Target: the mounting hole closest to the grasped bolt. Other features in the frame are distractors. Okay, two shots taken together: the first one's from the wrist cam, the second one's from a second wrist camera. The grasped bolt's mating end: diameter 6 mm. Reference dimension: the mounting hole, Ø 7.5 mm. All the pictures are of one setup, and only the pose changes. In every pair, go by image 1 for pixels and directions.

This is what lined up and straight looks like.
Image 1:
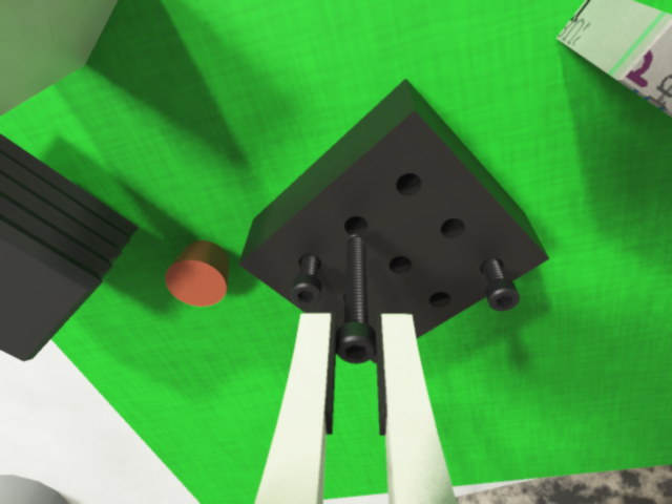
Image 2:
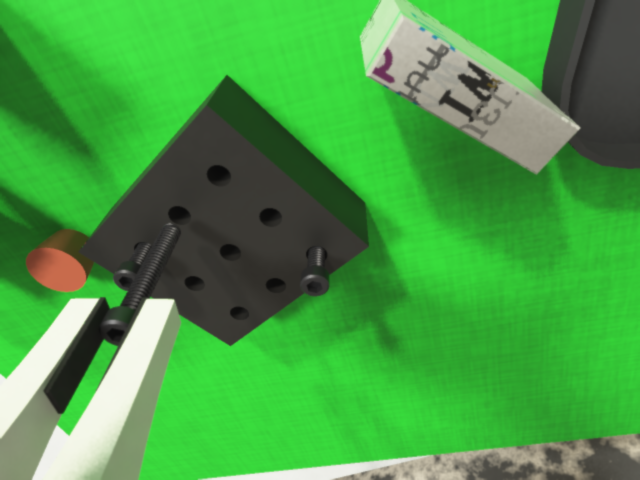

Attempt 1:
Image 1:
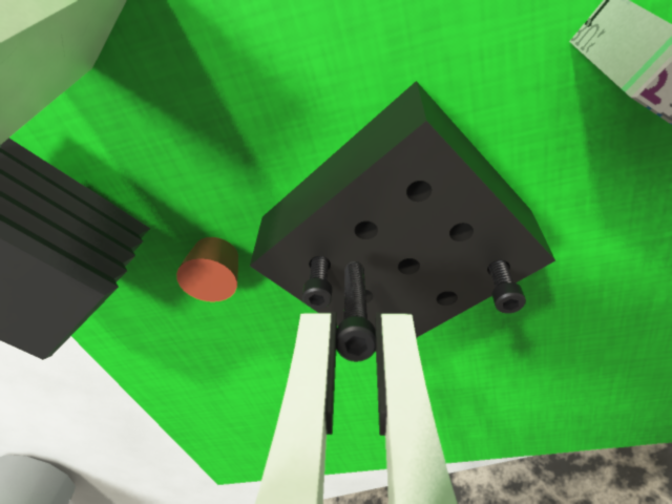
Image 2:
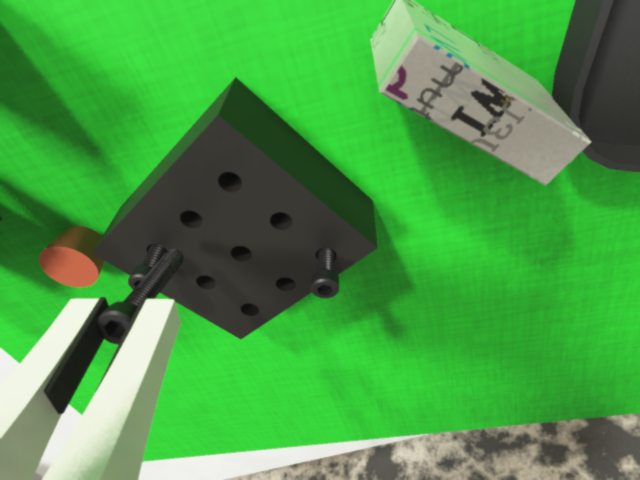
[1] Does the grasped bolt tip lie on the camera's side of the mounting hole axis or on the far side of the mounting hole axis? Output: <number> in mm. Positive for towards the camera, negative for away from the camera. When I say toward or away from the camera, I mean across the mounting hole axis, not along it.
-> -6.3
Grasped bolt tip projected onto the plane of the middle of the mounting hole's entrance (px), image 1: (354, 245)
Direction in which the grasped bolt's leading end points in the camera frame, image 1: [0.03, -0.36, 0.93]

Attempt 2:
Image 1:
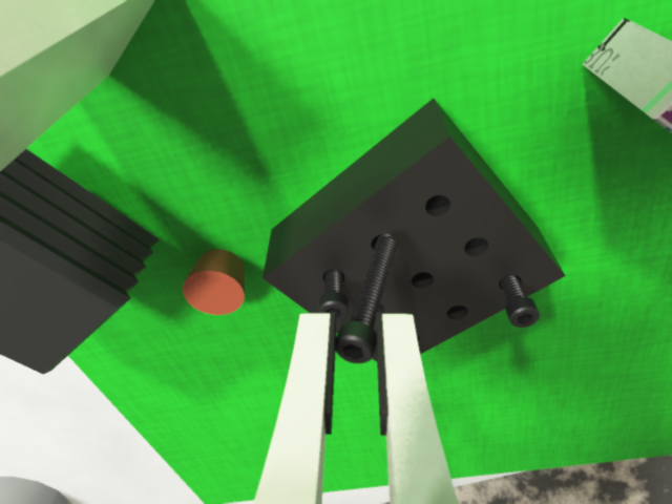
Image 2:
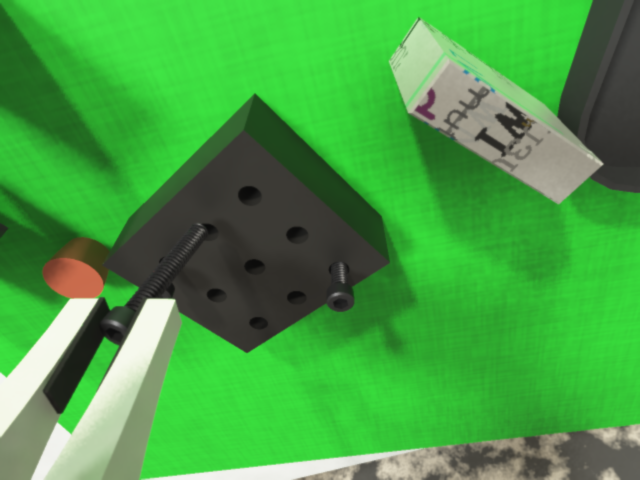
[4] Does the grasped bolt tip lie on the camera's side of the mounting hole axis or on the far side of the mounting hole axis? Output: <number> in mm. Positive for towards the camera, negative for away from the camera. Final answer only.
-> 6.9
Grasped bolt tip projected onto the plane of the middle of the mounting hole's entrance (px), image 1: (385, 225)
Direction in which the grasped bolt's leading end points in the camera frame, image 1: [0.26, -0.60, 0.76]

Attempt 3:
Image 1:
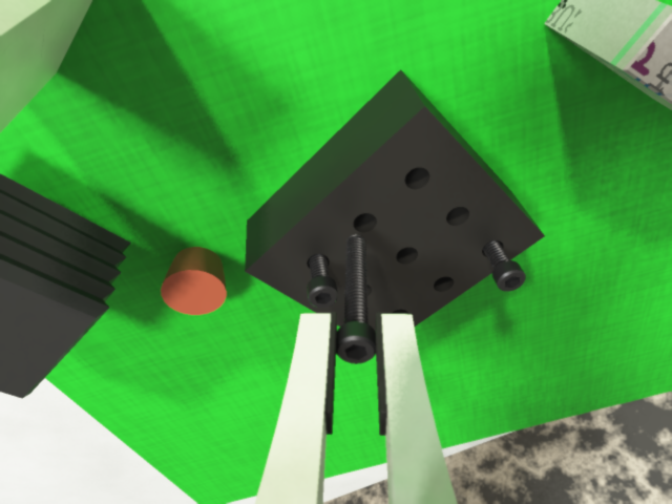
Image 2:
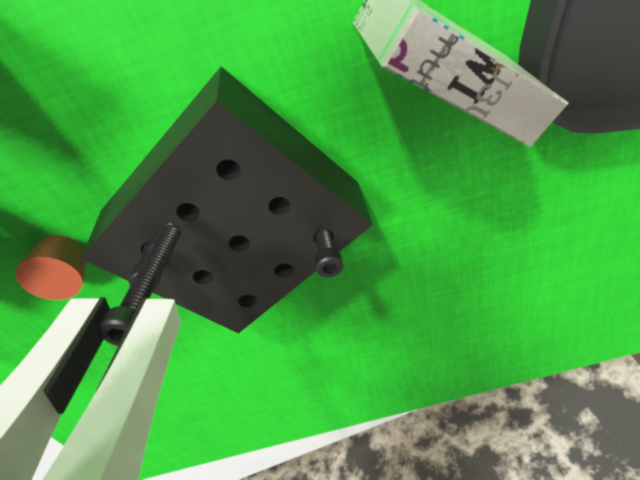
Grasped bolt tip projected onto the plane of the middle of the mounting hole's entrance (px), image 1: (351, 224)
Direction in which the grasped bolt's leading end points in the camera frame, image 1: [0.04, -0.60, 0.80]
